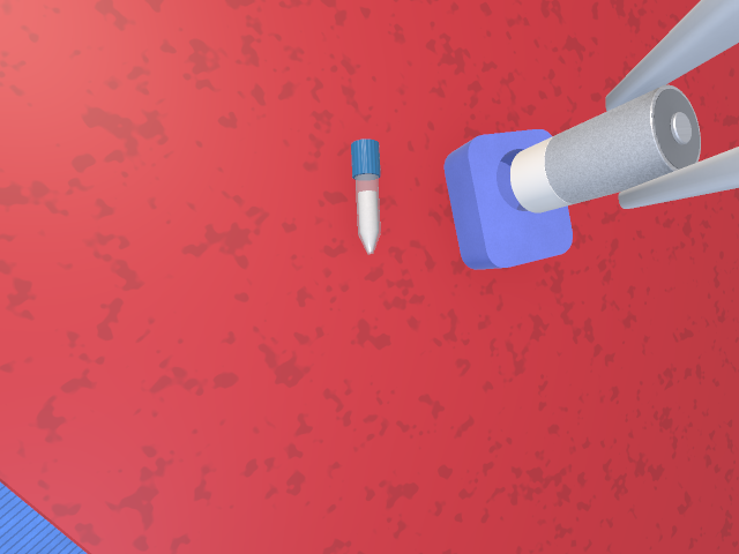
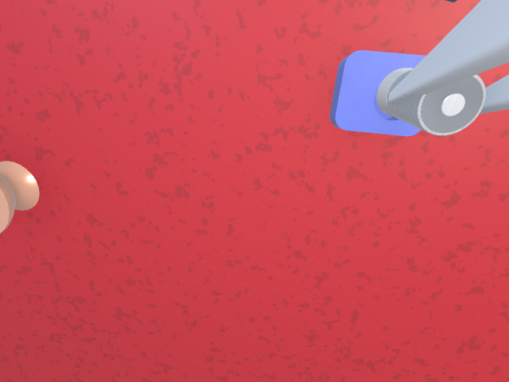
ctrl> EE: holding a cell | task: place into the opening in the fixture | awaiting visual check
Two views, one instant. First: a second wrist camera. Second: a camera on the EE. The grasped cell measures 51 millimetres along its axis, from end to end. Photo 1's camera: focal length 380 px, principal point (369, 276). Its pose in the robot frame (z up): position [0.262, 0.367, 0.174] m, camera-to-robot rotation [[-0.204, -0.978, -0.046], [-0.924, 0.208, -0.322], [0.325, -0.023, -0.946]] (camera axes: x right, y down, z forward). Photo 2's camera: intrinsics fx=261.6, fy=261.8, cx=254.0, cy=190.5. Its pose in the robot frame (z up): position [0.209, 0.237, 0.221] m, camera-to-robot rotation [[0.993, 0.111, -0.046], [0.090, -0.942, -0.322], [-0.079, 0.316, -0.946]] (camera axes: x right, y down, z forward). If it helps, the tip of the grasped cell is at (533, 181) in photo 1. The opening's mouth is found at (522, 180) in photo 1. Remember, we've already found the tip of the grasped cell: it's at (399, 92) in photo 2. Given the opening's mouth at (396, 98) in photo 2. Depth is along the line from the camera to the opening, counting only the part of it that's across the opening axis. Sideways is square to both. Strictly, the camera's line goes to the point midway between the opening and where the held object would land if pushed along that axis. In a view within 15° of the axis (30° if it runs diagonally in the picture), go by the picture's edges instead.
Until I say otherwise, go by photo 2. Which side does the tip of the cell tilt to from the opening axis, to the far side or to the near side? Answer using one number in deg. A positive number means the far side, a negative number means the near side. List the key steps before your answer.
If it were straight, the cell would be seen about 23° from end-on
It's seen about 24° from end-on
Its back end leans 24 - 23 = 1° to the far side, so its tip points to the near side
Answer: -1

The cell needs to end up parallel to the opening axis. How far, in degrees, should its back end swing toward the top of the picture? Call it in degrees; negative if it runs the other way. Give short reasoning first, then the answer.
Tip at (399, 92)
50 mm back along its center line: (451, 104)
If it were straight, that would be at (454, 87)
The difference has a component of 17.4 px toward the bottom of the picture
At about 2.64 px/mm, that's 17.4 / 2.64 = 6.6 mm
Its back end leans asin(6.6 / 50) = 8° that way, so its tip points toward the top of the picture
Answer: 8

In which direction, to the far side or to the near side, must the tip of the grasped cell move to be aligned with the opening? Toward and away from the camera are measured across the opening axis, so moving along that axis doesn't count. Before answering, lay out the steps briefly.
Photo 2: tip at (399, 92), opening at (396, 98)
Photo 1: tip at (533, 181), opening at (522, 180)
Let g be the gap along the axis, d the offset away from photo 2's camera, and s the offset downward in photo 2
s ≈ -3.2 mm
In photo 2 it looks 1.4 mm out along the axis: 0.38 g + 0.92 d + 0.02 s = 1.4
In photo 1 it looks 3.5 mm out along the axis: 0.68 g + 0.01 d + 0.73 s = 3.5
Solving: g = 8.6 mm, d = -2.0 mm
Answer: Far side

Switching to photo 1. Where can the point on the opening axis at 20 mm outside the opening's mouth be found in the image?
(560, 165)

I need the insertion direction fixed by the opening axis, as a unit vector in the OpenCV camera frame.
[-0.32, 0.02, 0.95]

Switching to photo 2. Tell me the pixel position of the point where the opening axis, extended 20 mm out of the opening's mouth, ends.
(412, 97)

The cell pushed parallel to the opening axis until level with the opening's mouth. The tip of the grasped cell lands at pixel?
(393, 93)

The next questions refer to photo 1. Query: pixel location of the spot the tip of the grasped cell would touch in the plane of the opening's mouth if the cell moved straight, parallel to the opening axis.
(518, 186)

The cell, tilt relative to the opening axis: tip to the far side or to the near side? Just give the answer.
Near side

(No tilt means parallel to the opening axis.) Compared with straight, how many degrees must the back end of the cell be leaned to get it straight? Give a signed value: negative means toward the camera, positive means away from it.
-8°
